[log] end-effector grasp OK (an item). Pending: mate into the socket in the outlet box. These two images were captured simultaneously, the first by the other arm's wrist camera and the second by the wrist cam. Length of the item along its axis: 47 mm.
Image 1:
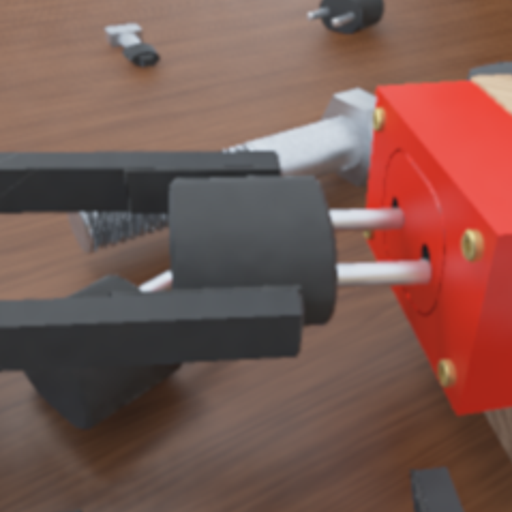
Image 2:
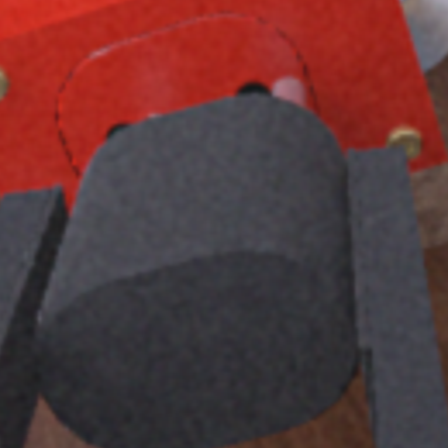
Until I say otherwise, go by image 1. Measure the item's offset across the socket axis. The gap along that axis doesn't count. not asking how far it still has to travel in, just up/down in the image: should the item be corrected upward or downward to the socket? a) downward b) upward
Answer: b
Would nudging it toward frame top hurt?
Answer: No
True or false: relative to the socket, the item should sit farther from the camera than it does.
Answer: True
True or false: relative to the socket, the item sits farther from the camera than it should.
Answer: False
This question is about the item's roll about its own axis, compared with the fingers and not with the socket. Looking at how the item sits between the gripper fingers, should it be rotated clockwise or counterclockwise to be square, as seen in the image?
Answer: Clockwise
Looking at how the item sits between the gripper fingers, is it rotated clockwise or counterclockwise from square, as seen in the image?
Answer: Counterclockwise
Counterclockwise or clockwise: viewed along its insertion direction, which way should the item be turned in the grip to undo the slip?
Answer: It should be turned clockwise in the grip.
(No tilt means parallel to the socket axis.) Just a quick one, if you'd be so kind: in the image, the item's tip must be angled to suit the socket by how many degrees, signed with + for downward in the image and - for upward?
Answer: -3°
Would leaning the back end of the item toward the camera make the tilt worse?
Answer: No
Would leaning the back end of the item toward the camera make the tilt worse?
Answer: No
